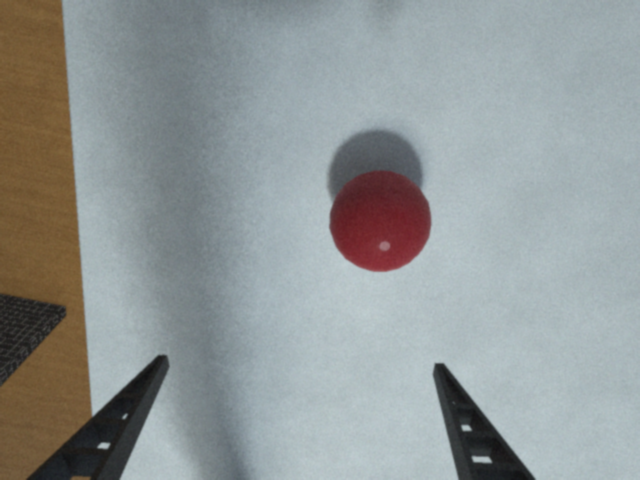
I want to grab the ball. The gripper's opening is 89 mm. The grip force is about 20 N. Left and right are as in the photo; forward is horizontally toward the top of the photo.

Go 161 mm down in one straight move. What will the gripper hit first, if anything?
The ball
